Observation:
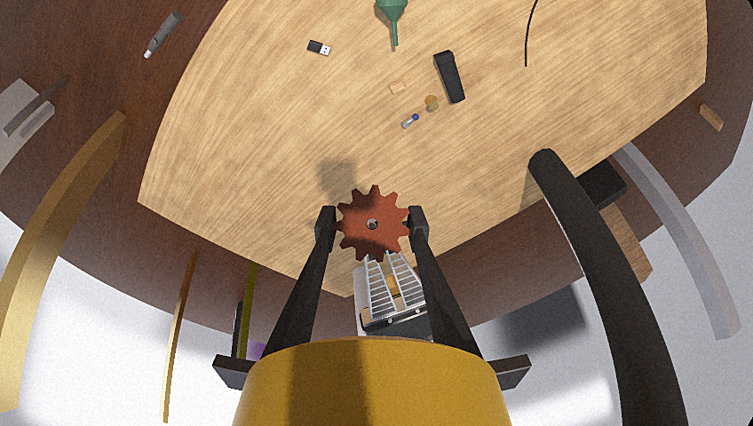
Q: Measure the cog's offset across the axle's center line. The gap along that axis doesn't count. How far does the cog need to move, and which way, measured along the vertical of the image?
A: 2.3 mm toward the bottom

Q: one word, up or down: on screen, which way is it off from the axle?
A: up

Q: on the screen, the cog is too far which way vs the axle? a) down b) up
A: b
